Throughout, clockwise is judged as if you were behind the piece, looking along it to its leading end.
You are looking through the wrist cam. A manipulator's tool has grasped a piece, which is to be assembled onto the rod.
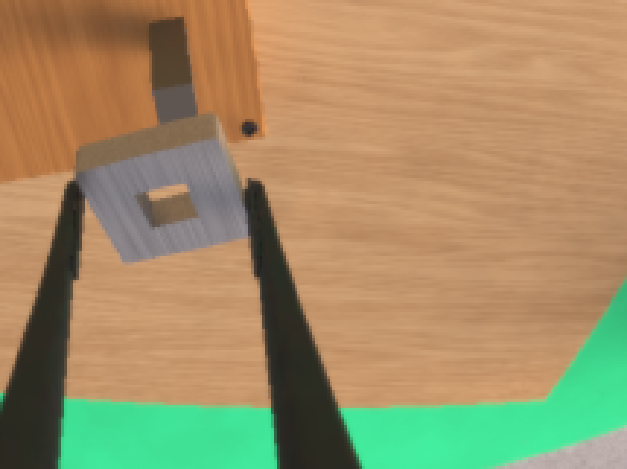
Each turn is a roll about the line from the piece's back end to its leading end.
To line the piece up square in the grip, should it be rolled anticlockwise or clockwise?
clockwise
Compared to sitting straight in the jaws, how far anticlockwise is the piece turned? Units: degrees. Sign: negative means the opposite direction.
19
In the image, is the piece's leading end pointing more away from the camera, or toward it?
away
